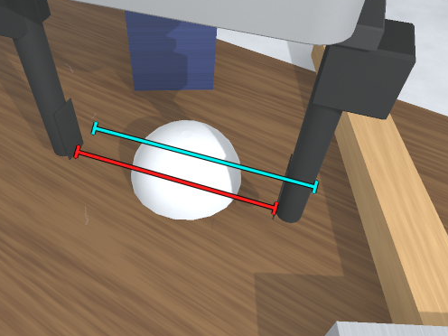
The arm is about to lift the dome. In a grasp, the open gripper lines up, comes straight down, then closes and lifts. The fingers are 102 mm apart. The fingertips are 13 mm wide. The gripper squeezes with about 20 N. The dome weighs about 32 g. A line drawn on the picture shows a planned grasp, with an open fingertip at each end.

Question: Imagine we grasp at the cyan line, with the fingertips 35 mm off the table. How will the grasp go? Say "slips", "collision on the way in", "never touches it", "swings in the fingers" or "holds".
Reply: never touches it
